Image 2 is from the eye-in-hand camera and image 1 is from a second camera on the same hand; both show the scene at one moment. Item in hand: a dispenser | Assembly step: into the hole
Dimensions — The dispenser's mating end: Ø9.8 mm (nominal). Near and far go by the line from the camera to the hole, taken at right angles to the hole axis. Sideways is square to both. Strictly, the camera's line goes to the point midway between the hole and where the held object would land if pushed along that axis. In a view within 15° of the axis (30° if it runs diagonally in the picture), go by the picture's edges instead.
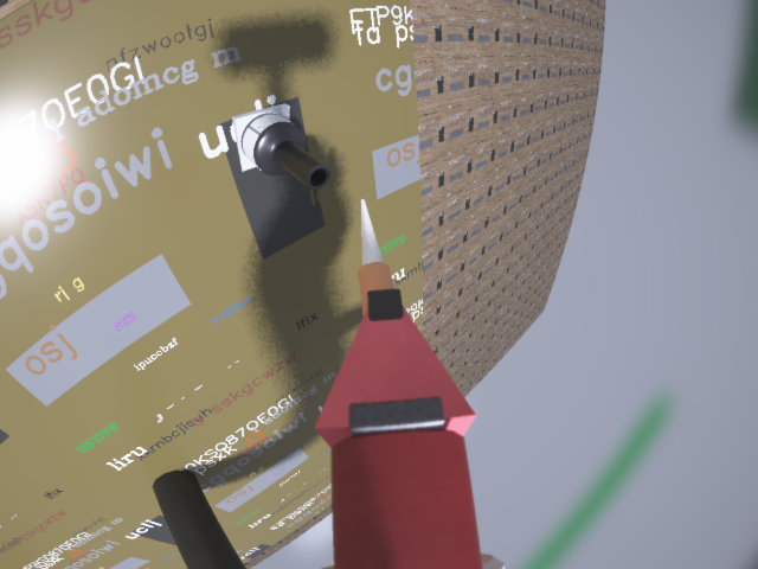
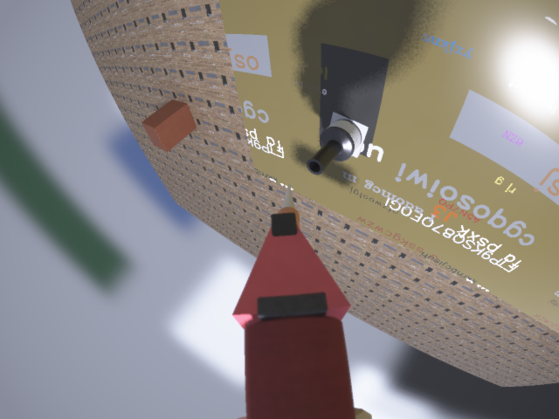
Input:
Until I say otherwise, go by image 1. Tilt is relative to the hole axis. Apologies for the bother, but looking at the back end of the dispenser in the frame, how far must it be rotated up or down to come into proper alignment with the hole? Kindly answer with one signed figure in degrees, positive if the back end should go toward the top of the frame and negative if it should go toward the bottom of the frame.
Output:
+31.9°
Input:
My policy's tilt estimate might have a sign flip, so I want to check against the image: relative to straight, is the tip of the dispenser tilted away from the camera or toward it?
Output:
The tip is tilted away from the camera.
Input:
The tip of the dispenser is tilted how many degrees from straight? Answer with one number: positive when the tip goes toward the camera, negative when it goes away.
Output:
-10.3°
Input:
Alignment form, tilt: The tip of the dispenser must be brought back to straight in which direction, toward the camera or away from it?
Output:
The tip must be brought back 10.3° toward the camera.
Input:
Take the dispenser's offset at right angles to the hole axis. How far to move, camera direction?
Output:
3 mm toward the camera.
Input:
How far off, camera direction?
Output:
3 mm too far from the camera.
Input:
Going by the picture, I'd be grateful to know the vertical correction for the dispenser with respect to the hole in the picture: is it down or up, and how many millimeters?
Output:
Down, 4 mm
